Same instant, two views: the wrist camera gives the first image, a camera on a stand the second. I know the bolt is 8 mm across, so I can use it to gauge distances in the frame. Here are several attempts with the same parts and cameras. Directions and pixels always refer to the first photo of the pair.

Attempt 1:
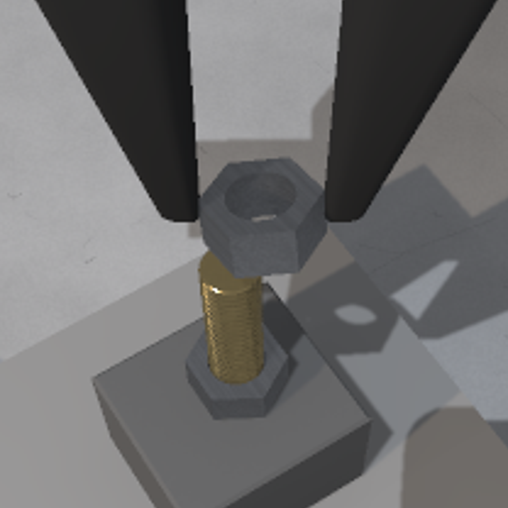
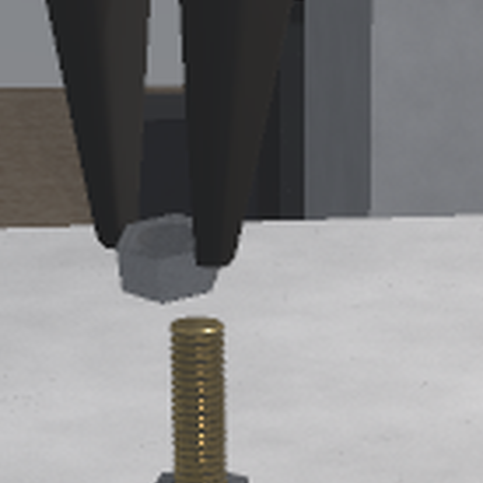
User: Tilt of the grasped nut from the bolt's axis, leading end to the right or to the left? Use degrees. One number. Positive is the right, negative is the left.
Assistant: 4

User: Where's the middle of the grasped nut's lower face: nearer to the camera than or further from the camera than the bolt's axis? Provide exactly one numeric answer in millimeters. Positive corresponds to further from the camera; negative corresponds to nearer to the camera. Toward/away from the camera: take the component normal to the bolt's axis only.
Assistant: 0.1

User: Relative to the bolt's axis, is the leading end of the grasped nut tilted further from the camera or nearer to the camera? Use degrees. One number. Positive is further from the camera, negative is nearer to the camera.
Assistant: -13

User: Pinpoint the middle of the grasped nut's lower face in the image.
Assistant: [265, 239]

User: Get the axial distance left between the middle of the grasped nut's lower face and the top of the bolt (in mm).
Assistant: 5.4

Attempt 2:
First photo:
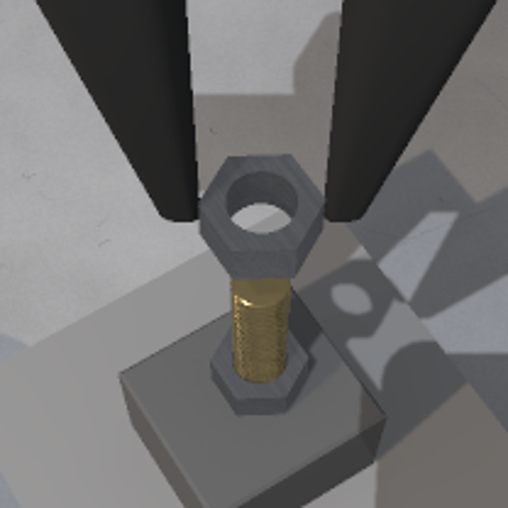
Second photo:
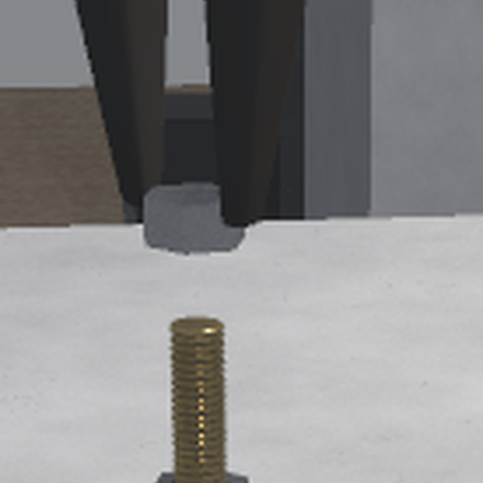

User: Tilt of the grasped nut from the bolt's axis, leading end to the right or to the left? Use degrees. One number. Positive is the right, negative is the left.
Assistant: 0

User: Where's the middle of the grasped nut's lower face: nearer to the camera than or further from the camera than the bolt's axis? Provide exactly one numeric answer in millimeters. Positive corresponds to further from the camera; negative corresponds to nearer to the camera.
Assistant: 0.0

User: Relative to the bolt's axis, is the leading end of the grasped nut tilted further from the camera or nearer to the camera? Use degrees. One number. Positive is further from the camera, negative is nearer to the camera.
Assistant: 0

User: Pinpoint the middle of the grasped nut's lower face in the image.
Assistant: [261, 233]

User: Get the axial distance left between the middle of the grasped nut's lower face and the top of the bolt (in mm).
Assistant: 11.5

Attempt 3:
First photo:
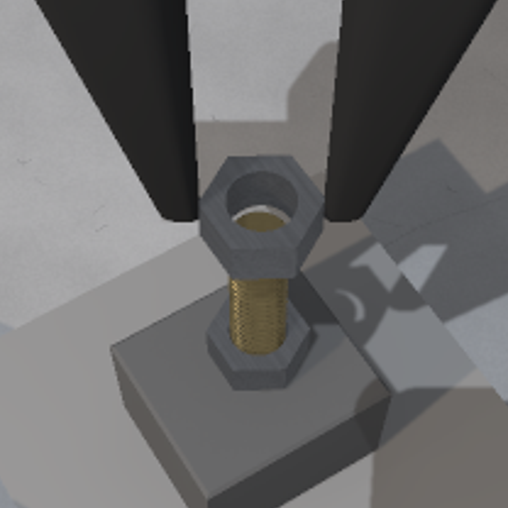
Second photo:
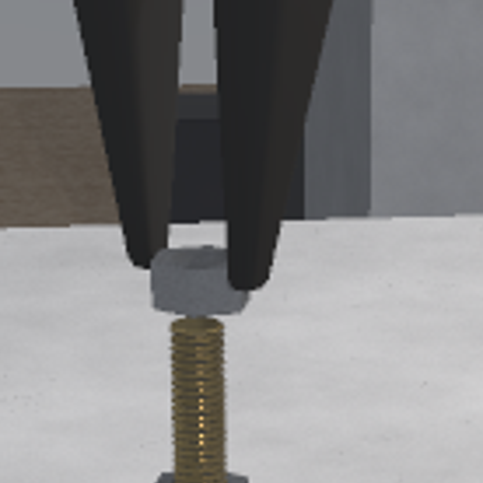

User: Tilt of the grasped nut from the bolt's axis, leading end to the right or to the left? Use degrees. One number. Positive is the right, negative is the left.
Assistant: 0

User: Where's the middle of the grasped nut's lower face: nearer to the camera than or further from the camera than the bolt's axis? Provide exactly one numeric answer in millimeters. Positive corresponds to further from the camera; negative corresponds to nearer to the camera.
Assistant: -1.3

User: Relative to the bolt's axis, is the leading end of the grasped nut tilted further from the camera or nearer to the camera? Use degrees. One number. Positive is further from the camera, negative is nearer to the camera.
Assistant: 0

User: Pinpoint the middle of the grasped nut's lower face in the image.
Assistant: [261, 234]

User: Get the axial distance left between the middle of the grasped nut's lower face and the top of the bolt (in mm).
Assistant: 2.4

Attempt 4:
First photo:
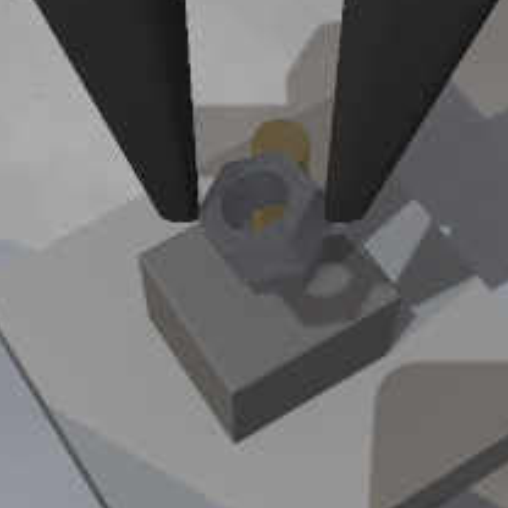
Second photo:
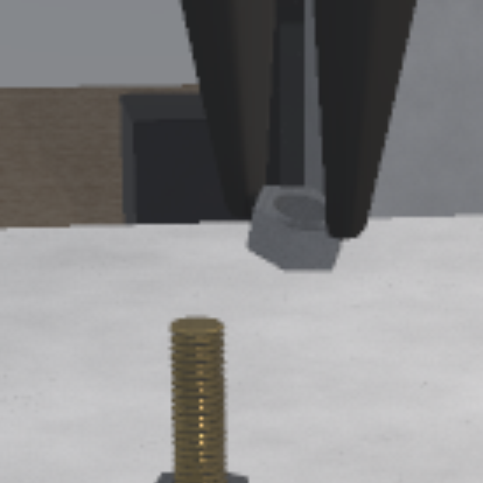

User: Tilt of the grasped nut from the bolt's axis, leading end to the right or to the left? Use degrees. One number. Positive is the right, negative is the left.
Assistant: 18

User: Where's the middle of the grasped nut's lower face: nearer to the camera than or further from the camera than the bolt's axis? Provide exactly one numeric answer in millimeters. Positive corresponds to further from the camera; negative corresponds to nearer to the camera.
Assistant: -18.9

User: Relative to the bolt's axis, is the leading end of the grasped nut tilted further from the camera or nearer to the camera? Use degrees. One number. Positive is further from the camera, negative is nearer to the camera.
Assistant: -2

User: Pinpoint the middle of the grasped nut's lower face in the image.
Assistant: [271, 233]

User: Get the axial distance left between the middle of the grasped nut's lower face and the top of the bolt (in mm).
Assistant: 7.4
